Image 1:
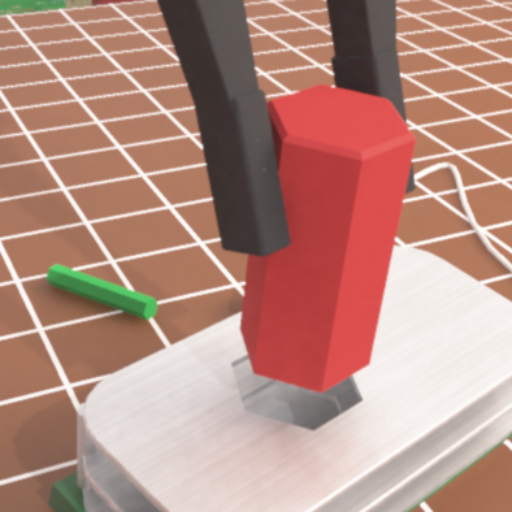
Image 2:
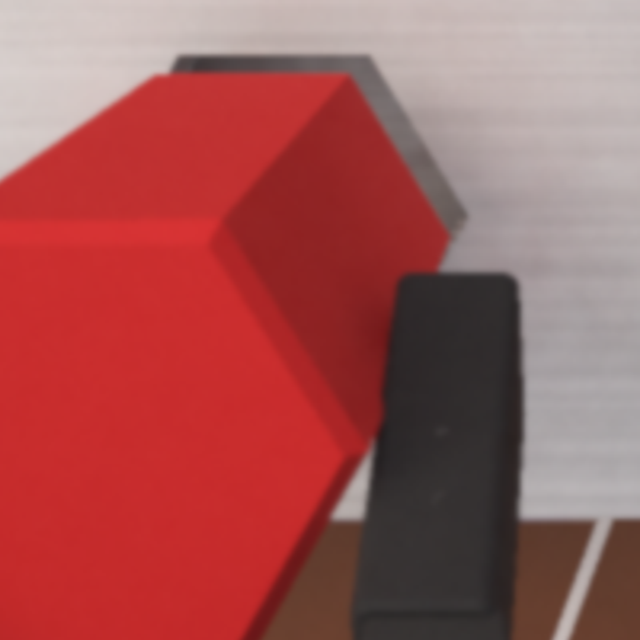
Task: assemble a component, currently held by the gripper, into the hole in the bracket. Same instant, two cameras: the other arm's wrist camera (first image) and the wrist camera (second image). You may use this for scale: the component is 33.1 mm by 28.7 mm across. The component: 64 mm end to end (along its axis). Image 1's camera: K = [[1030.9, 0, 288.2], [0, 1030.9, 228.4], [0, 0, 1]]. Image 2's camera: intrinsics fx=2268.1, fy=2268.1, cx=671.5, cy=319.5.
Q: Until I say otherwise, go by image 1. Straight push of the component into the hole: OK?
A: Yes. It's lined up and straight, so guide it straight in.
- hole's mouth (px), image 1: (296, 381)
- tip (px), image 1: (303, 350)
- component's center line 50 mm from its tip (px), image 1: (331, 174)
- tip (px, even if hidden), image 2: (262, 234)
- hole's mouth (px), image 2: (280, 217)
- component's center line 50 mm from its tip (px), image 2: (141, 392)
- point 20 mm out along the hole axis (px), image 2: (244, 265)
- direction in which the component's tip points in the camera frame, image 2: [-0.01, -0.25, 0.97]
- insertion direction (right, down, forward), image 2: [-0.01, -0.25, 0.97]
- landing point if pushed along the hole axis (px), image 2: (280, 210)
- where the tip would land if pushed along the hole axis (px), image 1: (298, 383)
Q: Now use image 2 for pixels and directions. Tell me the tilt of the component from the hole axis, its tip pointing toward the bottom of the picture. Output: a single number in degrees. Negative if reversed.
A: 0
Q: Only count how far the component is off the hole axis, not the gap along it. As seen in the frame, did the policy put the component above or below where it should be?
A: Above
